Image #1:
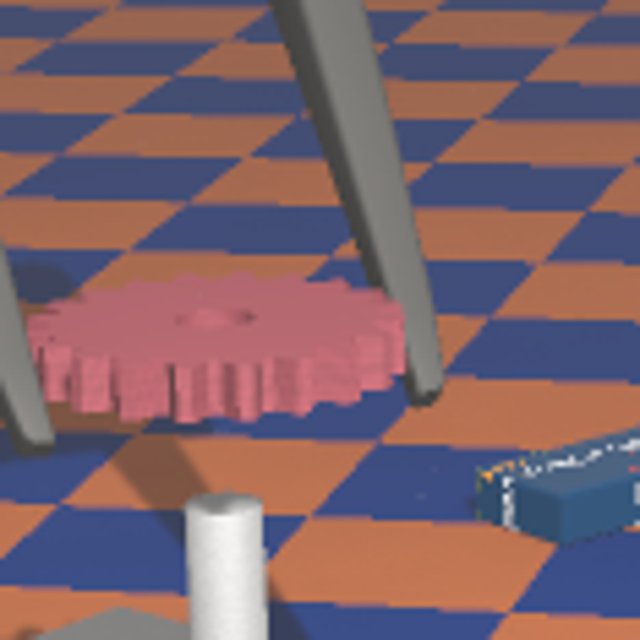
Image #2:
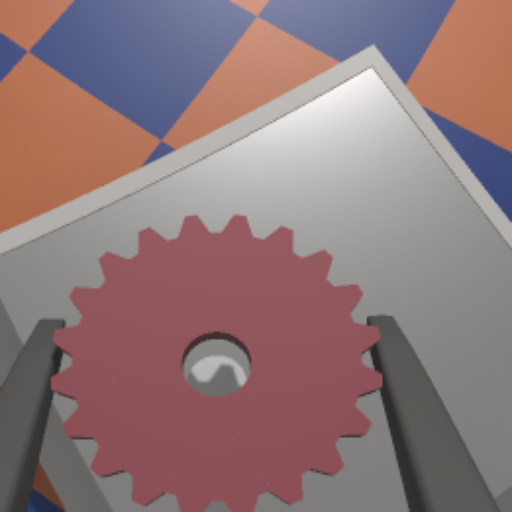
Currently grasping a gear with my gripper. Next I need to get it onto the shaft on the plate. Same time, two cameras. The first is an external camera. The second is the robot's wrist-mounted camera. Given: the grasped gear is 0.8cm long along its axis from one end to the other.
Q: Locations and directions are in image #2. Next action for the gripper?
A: It's lined up and straight, so guide it straight on.
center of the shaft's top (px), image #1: [223, 503]
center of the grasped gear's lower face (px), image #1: [216, 371]
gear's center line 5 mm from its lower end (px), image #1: [215, 338]
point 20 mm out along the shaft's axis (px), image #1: [216, 374]
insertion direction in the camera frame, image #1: [0.05, 0.98, 0.18]
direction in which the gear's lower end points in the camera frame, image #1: [0.05, 0.98, 0.18]
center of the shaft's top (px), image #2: [216, 382]
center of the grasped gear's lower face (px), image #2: [216, 370]
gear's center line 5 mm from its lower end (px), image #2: [216, 366]
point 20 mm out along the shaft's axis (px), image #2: [216, 370]
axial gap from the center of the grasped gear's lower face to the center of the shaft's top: 20.5 mm
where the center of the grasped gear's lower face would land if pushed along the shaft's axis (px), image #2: [216, 383]
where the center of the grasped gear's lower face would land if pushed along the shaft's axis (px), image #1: [222, 503]
